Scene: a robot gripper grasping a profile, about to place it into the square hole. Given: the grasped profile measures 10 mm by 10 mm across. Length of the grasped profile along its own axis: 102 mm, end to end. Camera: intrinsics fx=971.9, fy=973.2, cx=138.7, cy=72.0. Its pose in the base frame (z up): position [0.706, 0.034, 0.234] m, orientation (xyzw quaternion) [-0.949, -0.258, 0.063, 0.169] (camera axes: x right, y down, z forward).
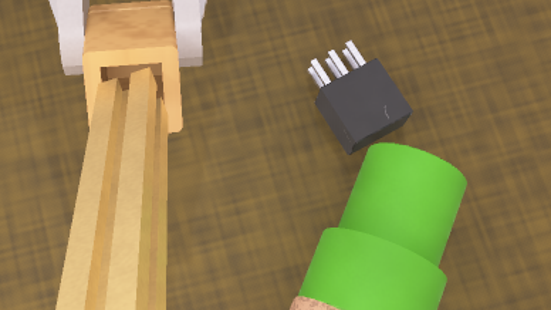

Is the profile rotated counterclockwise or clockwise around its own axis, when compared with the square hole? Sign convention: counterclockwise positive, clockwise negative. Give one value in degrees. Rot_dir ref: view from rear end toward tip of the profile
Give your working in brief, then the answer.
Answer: Across its tip, its midline runs from [107, 107] to [159, 91]
Matched to the square hole, that would run from [106, 100] to [160, 97]
So it's rolled about 16° counterclockwise
So: 16
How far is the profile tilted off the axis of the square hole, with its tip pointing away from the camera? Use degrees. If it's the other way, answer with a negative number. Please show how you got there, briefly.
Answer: Tip at [133, 99]
50 mm back along its center line: [119, 244]
If it were straight, that would be at [133, 255]
The difference has a component of 10.8 px closer to the camera
At about 6.24 px/mm, that's 10.8 / 6.24 = 1.7 mm
Its rear end leans asin(1.7 / 50) = 2° that way, so its tip points farther from the camera
So: 2
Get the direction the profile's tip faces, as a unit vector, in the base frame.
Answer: [-0.34, 0.58, -0.74]
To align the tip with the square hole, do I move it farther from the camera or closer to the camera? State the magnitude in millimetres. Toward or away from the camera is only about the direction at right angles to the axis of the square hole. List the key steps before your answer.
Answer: Tip at [133, 99], square hole at [133, 92]
Gap along the axis ≈ 2.0 mm
Pushed straight in, it lands at [133, 94]
Its miss has a component of 2.0 px farther from the camera
Scale that way ≈ 4.92 px/mm
Offset = 2.0 / 4.92 = 0.4 mm
So: 0.4 mm closer
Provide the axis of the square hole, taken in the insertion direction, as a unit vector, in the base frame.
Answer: [-0.38, 0.58, -0.72]
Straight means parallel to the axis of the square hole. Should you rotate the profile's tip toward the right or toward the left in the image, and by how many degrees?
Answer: Toward the left, 2°
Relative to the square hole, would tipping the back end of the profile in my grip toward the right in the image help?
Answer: Yes
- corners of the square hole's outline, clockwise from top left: [100, 67], [161, 62], [165, 118], [105, 122]
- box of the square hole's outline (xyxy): [100, 62, 165, 122]
